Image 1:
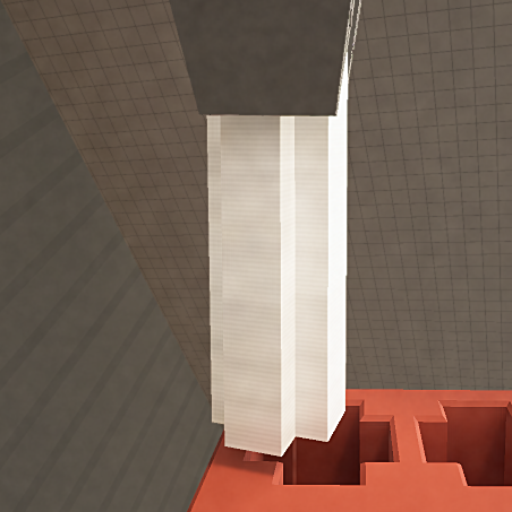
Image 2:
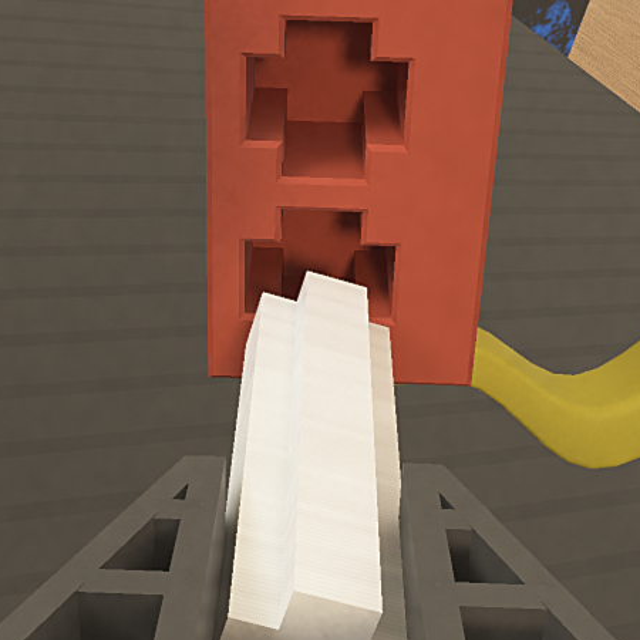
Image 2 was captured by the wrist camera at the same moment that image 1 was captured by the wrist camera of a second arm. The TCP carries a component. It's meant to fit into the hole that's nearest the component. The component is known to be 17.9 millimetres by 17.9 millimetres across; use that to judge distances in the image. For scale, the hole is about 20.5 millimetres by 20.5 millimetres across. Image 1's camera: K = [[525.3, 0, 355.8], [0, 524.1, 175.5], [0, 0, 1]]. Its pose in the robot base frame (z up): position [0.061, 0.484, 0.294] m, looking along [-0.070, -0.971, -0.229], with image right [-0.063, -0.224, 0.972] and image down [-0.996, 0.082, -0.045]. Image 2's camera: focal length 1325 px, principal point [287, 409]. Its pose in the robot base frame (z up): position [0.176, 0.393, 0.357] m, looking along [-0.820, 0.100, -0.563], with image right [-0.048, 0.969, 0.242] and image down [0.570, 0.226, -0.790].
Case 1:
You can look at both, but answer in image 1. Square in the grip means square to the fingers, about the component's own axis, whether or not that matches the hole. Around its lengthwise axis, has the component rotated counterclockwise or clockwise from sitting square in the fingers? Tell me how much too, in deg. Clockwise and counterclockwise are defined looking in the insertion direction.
15° clockwise
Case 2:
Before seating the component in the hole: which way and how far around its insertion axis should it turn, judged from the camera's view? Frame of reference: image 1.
counterclockwise 15°
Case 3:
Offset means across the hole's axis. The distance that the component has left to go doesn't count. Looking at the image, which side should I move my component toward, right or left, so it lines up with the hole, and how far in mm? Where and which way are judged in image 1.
Right, 6.6 mm
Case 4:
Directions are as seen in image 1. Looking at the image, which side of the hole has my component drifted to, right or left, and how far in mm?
Left, 6.6 mm
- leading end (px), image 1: [279, 416]
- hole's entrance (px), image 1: [324, 436]
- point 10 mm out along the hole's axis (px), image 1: [324, 372]
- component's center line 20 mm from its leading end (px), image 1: [279, 286]
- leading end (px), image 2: [317, 336]
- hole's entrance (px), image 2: [318, 282]
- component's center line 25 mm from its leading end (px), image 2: [314, 431]
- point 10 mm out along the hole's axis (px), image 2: [318, 315]
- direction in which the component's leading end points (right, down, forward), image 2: [0.03, -0.51, 0.86]
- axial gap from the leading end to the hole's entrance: 3.1 mm
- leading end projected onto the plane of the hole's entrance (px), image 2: [317, 325]
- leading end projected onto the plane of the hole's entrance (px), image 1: [279, 436]
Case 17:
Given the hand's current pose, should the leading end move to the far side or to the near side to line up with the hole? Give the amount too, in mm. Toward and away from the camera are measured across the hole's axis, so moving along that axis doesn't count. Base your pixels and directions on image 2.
6.7 mm to the near side
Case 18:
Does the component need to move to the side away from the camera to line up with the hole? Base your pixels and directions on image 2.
No
